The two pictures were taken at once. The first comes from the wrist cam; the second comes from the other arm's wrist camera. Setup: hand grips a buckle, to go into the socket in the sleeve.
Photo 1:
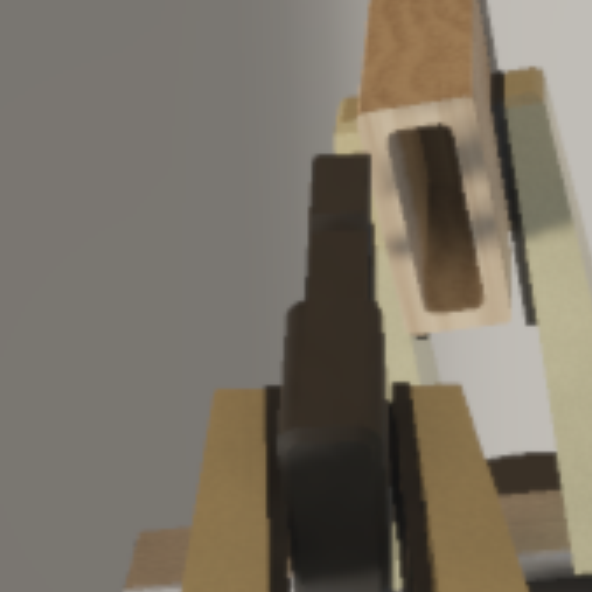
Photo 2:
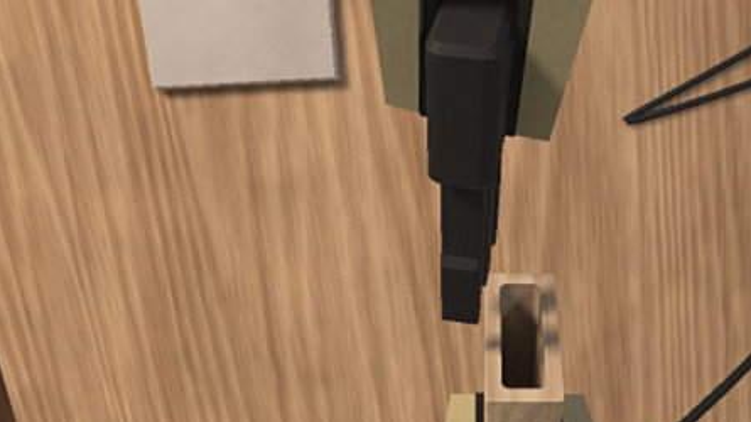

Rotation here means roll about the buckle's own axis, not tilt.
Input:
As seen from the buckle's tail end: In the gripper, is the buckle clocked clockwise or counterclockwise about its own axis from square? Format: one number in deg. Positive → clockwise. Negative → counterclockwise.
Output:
-4.2
